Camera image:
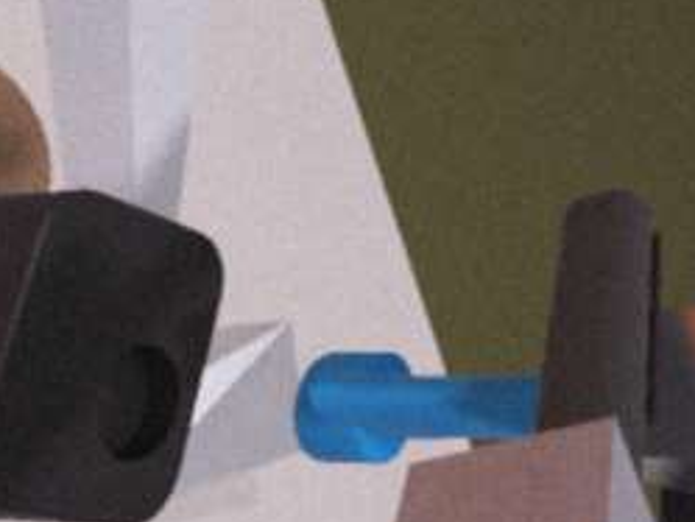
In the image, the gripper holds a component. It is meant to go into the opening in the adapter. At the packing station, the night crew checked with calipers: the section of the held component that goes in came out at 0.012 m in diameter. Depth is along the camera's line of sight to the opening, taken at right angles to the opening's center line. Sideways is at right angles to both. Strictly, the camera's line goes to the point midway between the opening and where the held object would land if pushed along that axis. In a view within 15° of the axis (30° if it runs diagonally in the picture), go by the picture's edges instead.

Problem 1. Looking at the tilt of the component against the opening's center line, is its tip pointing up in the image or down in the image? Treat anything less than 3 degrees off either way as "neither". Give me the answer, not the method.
neither
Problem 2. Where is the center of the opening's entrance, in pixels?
(140, 402)
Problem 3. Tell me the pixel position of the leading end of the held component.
(325, 406)
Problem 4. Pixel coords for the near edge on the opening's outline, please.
(98, 401)
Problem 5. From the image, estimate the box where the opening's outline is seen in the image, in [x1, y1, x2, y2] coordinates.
[97, 344, 179, 461]
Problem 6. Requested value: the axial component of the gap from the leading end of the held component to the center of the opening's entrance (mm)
29
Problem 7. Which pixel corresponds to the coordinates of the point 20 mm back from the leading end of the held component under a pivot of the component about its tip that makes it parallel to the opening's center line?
(469, 408)
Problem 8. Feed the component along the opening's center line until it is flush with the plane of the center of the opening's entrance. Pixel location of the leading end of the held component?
(139, 403)
